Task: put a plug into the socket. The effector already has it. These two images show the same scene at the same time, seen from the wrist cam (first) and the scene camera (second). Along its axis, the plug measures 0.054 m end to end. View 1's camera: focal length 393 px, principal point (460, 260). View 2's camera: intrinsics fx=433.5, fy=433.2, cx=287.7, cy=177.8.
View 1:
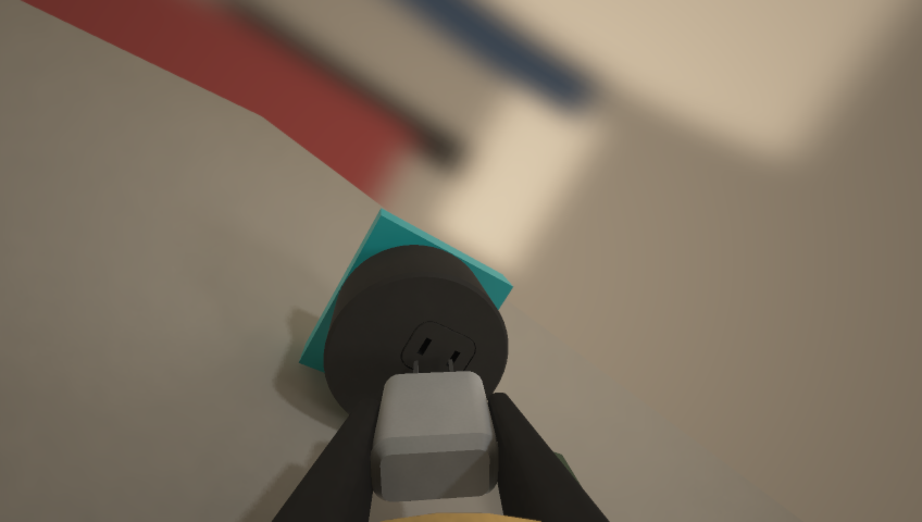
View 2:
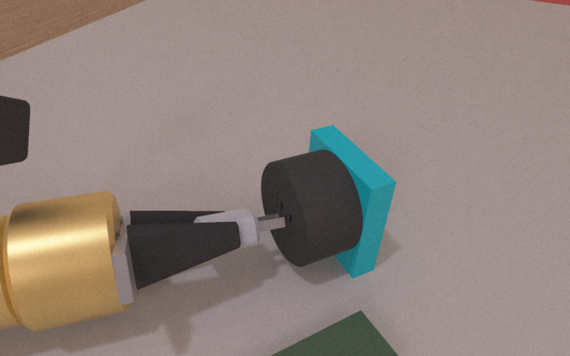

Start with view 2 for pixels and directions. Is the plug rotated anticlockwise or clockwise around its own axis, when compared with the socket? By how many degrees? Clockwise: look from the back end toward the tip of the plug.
anticlockwise, 31 degrees

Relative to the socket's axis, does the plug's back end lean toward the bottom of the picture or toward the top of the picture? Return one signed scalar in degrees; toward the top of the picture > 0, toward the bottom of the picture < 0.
+6

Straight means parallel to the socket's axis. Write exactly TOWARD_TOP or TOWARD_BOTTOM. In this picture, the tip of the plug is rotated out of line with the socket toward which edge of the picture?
TOWARD_BOTTOM

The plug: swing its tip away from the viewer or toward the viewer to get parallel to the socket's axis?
away

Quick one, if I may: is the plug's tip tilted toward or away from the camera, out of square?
Toward

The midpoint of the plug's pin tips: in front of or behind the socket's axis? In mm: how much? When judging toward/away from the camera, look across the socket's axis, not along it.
behind, 3.6 mm

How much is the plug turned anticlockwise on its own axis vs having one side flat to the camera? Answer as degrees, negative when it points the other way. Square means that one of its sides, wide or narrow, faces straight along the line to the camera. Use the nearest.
-13
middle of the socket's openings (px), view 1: (439, 352)
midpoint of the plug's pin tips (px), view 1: (433, 367)
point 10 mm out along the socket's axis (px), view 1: (442, 367)
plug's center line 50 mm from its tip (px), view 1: (435, 464)
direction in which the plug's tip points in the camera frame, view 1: [-0.08, -0.23, 0.97]
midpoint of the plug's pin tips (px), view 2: (281, 219)
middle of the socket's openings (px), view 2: (286, 212)
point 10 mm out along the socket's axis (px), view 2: (271, 217)
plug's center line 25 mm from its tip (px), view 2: (243, 227)
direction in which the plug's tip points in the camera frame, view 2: [0.94, -0.15, 0.29]
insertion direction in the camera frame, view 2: [0.89, -0.24, 0.39]
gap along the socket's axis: 2.7 mm
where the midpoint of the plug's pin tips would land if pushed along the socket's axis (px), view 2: (285, 218)
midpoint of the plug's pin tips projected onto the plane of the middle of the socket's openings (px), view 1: (432, 363)
